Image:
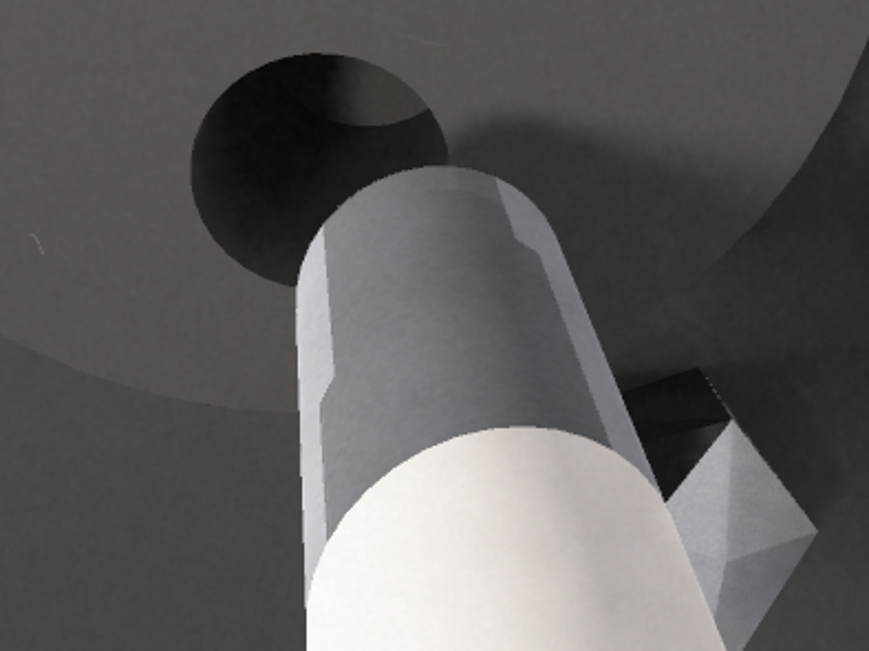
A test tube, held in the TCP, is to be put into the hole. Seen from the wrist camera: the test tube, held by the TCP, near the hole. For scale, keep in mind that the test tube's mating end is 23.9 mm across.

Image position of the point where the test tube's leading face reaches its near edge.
(457, 176)
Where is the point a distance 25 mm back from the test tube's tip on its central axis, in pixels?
(459, 417)
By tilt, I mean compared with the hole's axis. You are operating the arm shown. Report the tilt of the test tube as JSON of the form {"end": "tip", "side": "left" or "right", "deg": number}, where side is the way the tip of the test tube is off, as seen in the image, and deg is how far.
{"end": "tip", "side": "left", "deg": 8}
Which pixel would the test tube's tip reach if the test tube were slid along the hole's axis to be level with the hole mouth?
(447, 185)
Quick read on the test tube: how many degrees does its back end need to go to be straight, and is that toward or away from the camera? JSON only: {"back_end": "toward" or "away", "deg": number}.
{"back_end": "away", "deg": 5}
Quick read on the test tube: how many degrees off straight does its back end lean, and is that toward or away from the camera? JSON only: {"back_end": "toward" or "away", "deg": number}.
{"back_end": "toward", "deg": 5}
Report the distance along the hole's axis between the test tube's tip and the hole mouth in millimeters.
23.0 mm
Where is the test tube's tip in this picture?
(432, 288)
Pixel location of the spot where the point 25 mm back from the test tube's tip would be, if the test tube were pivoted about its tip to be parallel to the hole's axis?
(409, 438)
